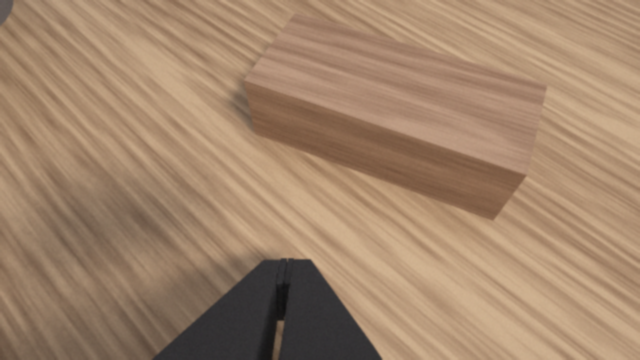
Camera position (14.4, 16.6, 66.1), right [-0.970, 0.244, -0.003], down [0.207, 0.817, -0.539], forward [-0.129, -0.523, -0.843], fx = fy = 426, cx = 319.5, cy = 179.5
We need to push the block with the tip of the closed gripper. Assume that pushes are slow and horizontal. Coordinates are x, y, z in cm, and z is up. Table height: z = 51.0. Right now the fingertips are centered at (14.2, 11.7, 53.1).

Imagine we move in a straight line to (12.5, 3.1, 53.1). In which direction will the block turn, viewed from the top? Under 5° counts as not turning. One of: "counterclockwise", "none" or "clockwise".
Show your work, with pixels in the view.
The push goes from (288, 275) to (287, 77).
In the view, it goes mostly up.
The center of mass is at (389, 110). Projected to the push's height, it's at (390, 103).
The push's line passes left of the center of mass.
Pushing up, left of the center of mass, turns it clockwise.
Answer: clockwise
